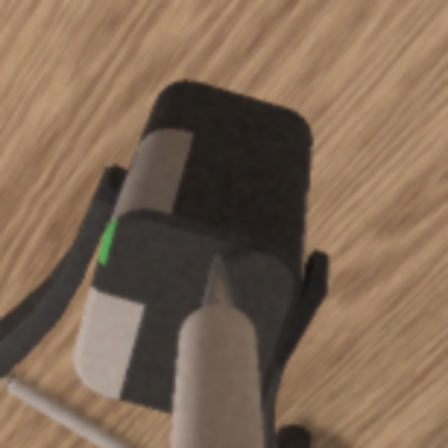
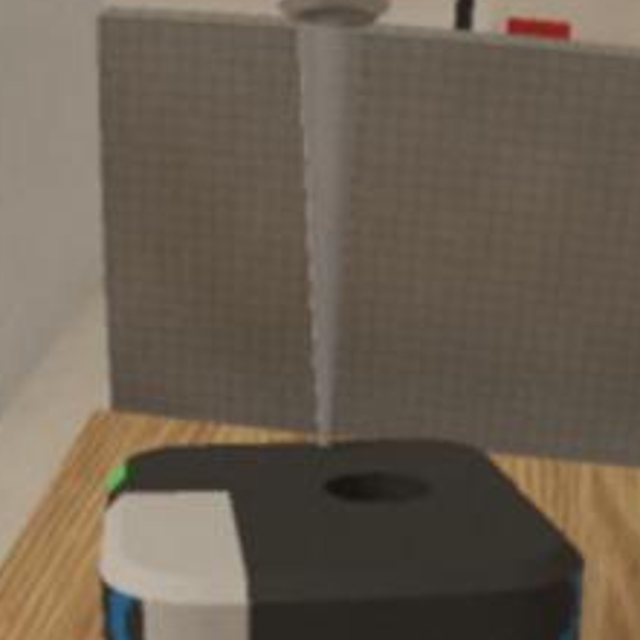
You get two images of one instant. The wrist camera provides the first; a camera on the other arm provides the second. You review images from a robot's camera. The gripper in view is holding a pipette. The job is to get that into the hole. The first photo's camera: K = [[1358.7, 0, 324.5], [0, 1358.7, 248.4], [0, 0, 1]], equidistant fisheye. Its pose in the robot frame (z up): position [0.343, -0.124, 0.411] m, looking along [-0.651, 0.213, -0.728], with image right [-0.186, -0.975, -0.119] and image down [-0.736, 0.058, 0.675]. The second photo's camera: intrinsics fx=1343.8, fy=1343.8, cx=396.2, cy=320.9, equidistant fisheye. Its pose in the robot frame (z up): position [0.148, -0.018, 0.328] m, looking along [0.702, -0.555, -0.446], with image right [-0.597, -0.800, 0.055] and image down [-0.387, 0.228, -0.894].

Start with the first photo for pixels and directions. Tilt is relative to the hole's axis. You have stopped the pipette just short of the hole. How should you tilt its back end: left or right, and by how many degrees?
Left, 3.0°
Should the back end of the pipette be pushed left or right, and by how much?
Left, 3.0°
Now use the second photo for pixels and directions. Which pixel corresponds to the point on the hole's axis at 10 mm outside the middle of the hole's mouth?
(379, 344)
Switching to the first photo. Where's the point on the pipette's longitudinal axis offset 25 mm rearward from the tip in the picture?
(217, 314)
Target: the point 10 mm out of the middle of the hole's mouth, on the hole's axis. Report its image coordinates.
(206, 359)
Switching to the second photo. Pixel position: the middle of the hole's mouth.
(377, 487)
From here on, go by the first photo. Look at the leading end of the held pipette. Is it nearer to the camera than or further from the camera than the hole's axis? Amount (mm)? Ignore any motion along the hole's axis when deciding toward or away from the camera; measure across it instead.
11.1 mm nearer
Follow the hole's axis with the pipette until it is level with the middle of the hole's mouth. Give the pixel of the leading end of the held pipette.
(218, 256)
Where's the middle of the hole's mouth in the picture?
(213, 324)
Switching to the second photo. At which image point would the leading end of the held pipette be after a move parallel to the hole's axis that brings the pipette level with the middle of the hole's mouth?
(326, 448)
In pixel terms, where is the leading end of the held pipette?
(326, 446)
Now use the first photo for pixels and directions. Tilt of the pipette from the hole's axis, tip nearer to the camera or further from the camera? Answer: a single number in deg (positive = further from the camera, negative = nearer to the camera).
10.8
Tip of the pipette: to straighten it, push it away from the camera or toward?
Toward
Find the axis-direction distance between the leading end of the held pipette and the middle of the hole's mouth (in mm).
0.2
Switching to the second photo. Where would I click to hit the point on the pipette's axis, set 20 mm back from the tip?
(330, 186)
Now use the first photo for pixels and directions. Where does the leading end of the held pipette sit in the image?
(218, 257)
